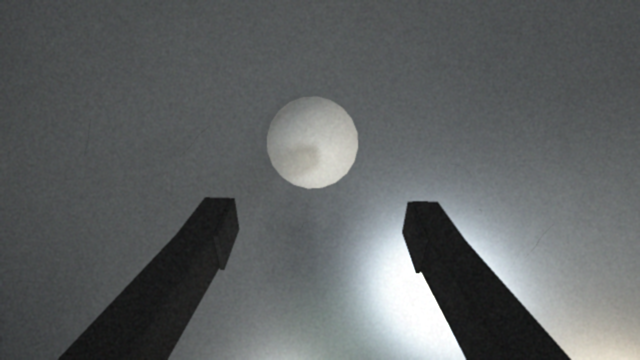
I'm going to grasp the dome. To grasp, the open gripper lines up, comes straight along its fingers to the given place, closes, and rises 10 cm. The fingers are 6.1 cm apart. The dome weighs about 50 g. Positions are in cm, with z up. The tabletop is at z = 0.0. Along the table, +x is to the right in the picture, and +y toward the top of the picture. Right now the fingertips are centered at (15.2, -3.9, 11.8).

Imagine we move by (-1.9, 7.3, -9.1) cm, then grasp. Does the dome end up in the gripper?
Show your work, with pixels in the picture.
Open fingertips: (248, 101) and (338, 103)
Their height above the table: 2.7 cm
Way in: a finger hits the dome at (338, 114).
Answer: No

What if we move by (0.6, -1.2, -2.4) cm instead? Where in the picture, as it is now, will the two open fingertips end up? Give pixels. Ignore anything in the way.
(265, 240) and (404, 242)

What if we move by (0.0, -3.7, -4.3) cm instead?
(259, 285) and (382, 288)

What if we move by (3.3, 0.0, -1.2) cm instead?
(327, 213) and (478, 215)

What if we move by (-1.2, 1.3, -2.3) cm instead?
(225, 181) and (362, 184)
